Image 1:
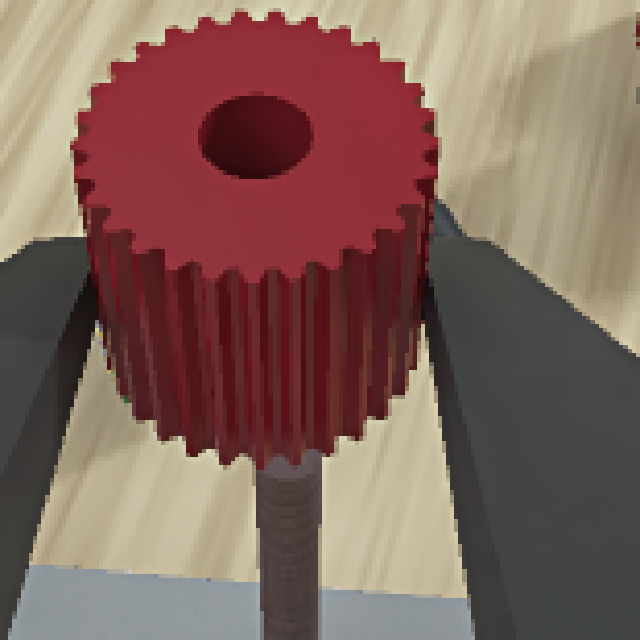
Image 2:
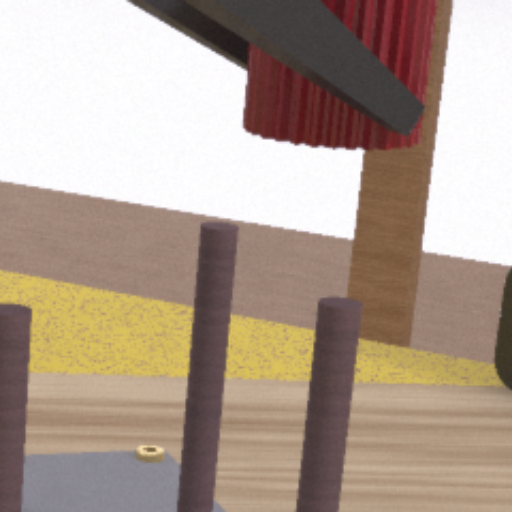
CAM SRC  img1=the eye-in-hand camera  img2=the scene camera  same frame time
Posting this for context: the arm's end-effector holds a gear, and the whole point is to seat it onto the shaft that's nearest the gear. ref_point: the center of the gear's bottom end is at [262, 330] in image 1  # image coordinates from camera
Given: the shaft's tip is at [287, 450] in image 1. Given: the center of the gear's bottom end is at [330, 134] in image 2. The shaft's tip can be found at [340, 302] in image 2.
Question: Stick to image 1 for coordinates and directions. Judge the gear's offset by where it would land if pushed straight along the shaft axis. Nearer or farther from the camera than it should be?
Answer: nearer
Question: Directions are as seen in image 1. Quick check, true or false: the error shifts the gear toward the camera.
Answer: True
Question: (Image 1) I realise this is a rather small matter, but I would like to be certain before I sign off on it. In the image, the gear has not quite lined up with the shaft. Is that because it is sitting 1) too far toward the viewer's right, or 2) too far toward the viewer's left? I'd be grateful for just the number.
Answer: 2
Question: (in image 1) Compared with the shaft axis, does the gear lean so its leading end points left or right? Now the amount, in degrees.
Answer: 0°
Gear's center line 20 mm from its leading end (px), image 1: [257, 172]
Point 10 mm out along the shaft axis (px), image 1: [286, 393]
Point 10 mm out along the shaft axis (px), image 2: [347, 238]
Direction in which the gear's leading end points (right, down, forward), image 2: [-0.06, 0.93, 0.36]
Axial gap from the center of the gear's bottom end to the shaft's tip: 26 mm
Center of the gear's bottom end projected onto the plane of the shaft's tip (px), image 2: [312, 300]
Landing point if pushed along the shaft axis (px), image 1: [268, 485]
